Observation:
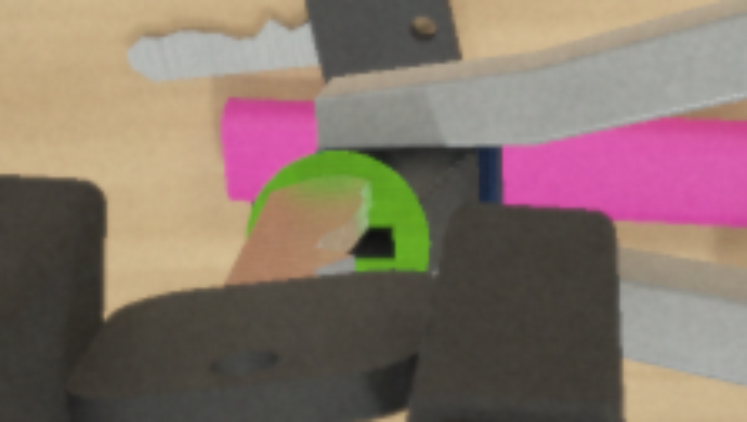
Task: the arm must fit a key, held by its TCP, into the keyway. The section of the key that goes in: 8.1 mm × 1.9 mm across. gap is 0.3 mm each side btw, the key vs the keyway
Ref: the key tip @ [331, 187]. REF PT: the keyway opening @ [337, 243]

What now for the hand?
Tilt the key's rear end 5 deg left and 6 deg up in the image, pivoting on its tip. Turn it 5 deg clockwise, as seen from its rear end. Shift the key 4 mm down in the image. Then guide it straight in.
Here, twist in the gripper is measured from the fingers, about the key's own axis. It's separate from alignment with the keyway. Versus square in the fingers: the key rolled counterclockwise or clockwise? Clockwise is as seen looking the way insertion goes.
Counterclockwise
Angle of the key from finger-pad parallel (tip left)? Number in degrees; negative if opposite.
0
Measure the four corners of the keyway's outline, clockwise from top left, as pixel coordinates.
[280, 226], [394, 226], [395, 259], [281, 260]
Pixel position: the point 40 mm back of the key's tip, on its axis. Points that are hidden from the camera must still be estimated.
[260, 357]
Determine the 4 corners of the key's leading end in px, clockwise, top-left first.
[313, 177], [345, 174], [348, 198], [317, 201]
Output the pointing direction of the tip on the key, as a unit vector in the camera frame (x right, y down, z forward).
[0.03, -0.18, 0.98]
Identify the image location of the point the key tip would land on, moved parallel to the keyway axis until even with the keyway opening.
[332, 186]
